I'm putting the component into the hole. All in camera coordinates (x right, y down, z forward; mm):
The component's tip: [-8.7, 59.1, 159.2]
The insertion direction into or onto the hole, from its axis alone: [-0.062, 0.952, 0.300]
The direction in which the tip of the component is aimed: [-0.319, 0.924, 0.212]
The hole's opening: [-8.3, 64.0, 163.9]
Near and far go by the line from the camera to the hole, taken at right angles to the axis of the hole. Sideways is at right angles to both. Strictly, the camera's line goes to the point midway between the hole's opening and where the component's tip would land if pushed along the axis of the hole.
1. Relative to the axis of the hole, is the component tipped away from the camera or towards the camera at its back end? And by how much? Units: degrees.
4 deg away
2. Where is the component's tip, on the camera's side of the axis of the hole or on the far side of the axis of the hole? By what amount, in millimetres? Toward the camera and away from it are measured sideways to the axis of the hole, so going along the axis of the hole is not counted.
3.0 mm to the camera's side
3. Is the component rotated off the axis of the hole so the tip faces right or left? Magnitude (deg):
15 deg left
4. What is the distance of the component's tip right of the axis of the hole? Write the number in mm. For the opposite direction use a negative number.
-0.8
